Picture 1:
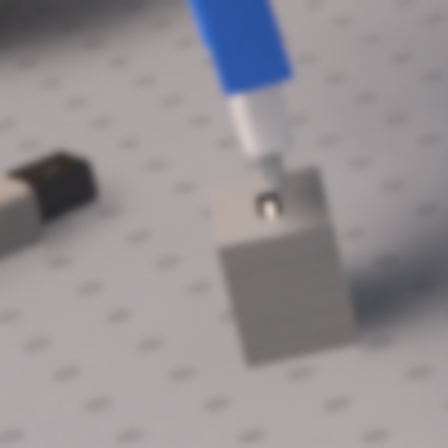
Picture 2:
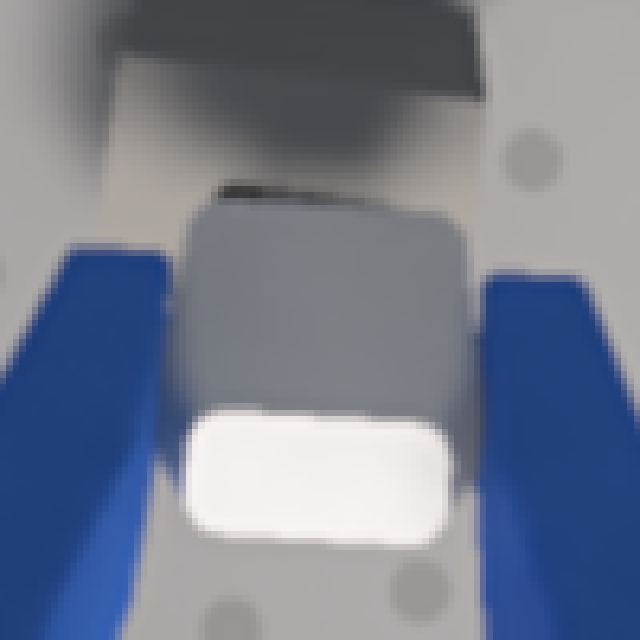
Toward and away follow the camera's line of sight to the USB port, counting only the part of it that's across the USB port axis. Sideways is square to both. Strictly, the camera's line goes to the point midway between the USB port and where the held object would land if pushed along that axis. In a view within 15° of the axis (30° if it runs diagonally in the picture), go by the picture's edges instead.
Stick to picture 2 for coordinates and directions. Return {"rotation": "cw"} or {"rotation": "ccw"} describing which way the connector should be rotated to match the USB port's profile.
{"rotation": "cw"}

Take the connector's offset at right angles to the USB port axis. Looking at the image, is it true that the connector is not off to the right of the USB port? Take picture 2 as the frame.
No

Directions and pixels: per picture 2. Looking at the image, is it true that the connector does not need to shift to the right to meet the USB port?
Yes

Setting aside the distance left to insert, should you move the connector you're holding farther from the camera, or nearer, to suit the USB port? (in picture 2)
Farther

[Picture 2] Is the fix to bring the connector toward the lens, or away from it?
Away from the lens, 1.6 mm.
